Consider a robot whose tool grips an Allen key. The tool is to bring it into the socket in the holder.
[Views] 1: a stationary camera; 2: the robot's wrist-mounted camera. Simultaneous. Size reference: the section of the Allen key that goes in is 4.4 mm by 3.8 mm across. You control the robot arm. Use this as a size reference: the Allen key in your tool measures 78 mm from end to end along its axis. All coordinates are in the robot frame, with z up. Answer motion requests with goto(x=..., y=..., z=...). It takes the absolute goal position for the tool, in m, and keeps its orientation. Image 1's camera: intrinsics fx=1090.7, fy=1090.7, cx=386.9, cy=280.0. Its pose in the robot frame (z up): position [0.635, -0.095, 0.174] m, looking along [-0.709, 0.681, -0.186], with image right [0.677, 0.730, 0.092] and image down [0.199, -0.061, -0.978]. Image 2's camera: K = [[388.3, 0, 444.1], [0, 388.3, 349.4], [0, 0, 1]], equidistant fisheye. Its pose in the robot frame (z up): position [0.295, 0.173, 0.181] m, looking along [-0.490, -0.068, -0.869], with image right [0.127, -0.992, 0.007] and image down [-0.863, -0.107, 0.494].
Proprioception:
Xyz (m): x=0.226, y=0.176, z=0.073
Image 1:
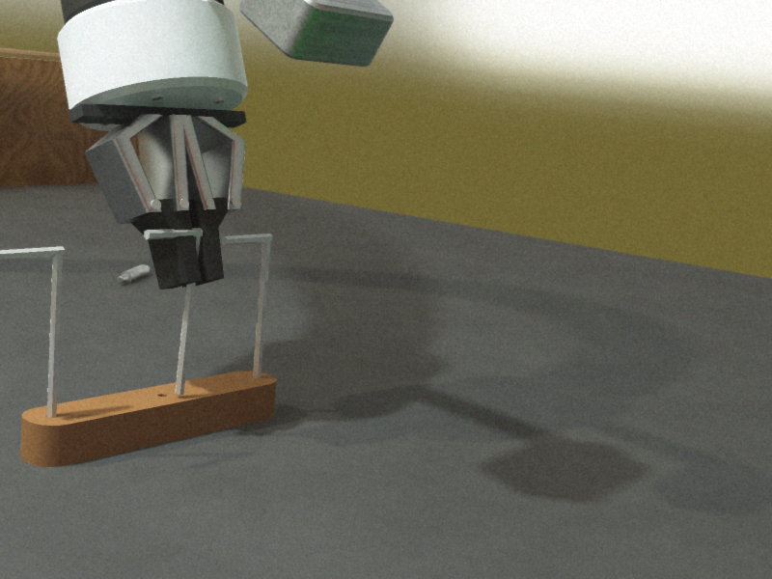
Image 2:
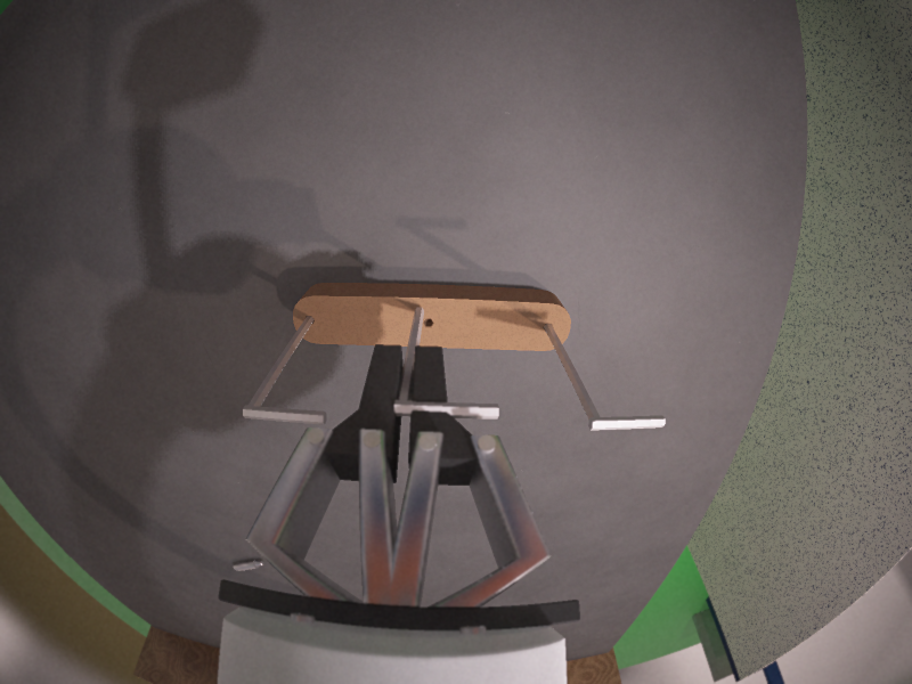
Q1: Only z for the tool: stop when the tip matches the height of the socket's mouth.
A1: goto(x=0.226, y=0.176, z=0.071)
